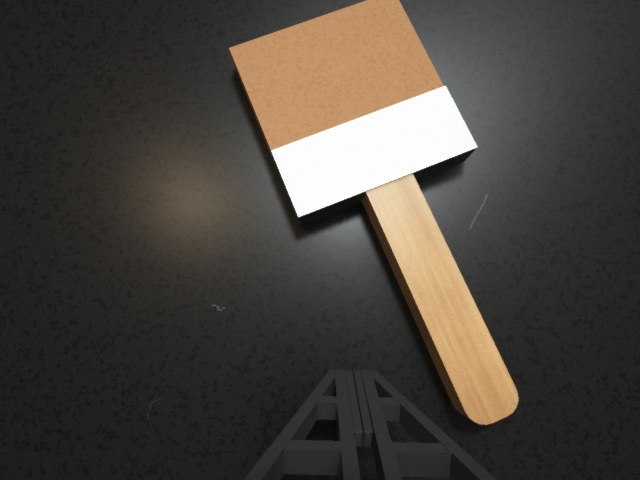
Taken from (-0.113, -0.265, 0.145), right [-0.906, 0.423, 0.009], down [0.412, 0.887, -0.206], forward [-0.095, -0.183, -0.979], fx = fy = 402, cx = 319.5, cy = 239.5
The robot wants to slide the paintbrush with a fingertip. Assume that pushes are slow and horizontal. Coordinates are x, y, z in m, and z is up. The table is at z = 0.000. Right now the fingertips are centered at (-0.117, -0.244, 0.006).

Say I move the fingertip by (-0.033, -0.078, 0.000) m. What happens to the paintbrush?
It slides, and turns clockwise by about 15° (seen from above).

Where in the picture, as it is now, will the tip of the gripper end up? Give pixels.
(341, 138)

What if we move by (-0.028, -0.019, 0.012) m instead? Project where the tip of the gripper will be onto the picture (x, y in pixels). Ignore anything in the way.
(408, 285)

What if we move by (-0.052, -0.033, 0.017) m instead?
(459, 208)
